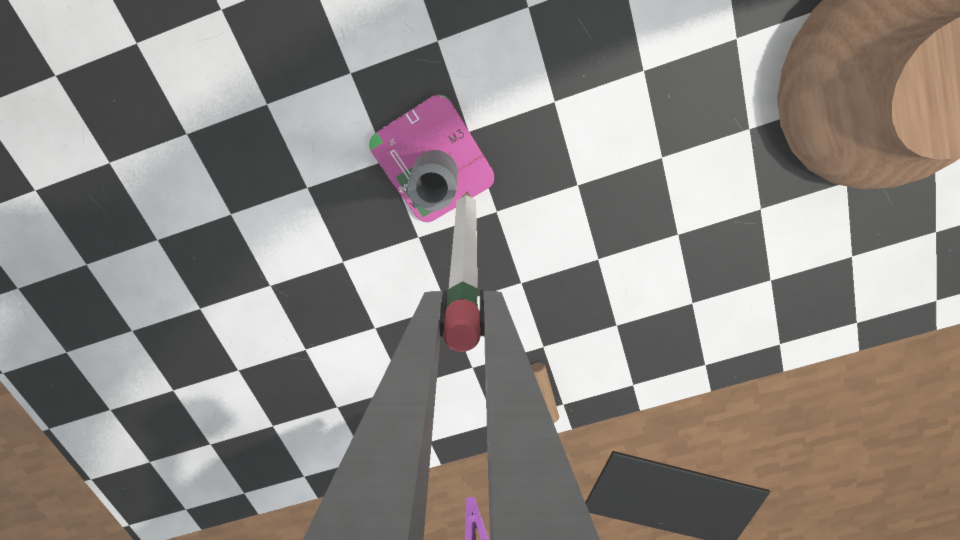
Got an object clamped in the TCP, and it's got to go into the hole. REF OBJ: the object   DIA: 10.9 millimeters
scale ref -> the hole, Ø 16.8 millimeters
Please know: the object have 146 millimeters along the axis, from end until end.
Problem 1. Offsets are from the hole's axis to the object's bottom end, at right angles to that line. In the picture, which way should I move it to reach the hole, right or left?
left
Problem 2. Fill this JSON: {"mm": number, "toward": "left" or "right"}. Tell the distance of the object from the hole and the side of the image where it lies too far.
{"mm": 19, "toward": "right"}
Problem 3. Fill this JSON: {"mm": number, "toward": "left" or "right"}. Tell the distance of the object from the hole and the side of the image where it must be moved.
{"mm": 19, "toward": "left"}
